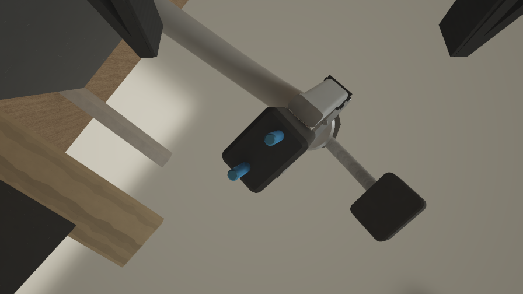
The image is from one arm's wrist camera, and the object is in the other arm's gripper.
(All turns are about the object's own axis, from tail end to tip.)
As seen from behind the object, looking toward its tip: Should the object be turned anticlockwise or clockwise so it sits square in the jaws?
clockwise
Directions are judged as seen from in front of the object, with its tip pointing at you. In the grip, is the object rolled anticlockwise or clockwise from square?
clockwise
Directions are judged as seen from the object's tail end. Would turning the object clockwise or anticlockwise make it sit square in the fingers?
clockwise
